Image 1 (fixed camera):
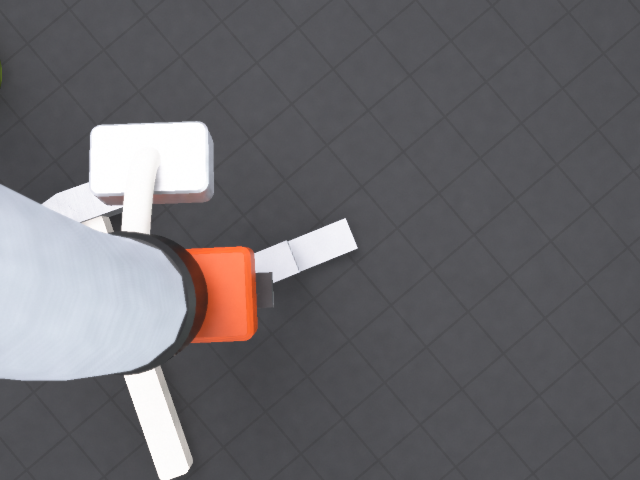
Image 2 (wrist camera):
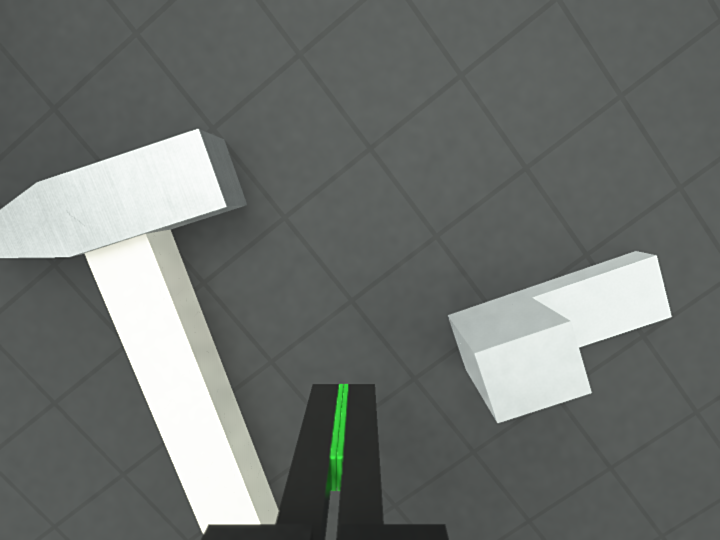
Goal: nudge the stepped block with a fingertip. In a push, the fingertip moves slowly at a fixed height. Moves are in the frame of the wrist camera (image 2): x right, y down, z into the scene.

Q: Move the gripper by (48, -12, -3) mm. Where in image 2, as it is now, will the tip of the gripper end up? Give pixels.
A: (483, 362)

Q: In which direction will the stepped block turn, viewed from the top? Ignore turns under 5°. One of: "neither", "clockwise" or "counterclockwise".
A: neither
